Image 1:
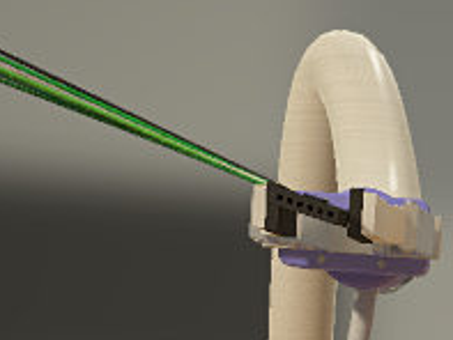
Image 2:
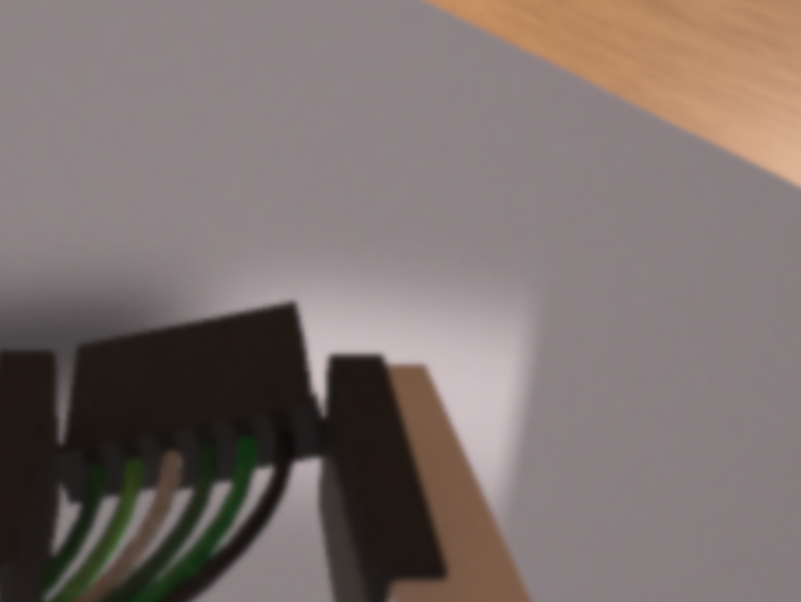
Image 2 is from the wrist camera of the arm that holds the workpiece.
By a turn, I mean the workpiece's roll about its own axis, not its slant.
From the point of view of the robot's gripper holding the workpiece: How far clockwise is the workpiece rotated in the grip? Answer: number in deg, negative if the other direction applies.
-14
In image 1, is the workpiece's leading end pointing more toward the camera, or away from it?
toward
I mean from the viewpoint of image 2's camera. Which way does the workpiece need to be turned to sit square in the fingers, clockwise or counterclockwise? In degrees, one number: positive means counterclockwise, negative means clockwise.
-14
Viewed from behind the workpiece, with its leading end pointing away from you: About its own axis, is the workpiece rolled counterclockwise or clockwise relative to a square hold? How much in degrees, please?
14° counterclockwise
